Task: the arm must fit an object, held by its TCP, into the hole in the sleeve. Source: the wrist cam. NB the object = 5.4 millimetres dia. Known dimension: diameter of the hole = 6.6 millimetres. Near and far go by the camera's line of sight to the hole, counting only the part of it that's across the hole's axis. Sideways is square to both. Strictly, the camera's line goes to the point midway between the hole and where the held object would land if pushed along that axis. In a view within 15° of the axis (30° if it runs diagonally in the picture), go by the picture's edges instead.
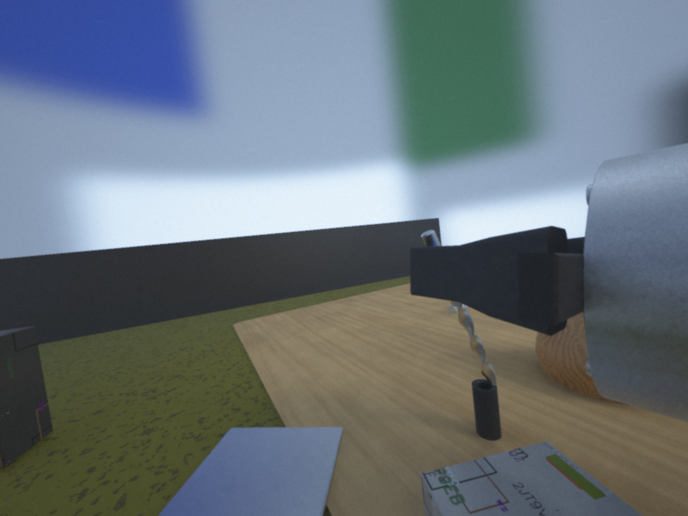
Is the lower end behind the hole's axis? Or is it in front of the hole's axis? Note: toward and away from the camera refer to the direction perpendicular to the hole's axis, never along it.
in front

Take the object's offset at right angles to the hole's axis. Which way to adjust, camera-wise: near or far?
Far.

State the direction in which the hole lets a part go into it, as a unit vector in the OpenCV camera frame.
[0.12, 0.99, 0.05]

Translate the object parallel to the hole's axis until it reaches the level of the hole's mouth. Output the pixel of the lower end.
(492, 387)

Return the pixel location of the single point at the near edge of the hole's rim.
(484, 388)

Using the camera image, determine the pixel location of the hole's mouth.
(484, 384)

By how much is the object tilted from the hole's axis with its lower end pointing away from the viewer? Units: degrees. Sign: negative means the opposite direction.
+16

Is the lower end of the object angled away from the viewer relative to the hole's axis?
yes

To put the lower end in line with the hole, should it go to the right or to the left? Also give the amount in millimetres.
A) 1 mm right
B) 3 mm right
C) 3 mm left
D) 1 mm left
C

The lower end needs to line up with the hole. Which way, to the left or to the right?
left

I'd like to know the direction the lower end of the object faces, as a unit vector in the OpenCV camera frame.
[0.44, 0.88, 0.18]

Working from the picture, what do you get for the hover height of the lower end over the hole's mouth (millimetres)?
3 mm

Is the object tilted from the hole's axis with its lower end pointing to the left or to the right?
right

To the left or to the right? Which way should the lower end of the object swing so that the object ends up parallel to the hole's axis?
left

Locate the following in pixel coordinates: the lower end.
(492, 381)

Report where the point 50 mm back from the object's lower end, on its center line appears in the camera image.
(449, 283)

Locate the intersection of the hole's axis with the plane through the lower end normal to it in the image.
(483, 378)

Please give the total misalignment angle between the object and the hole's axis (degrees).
21°
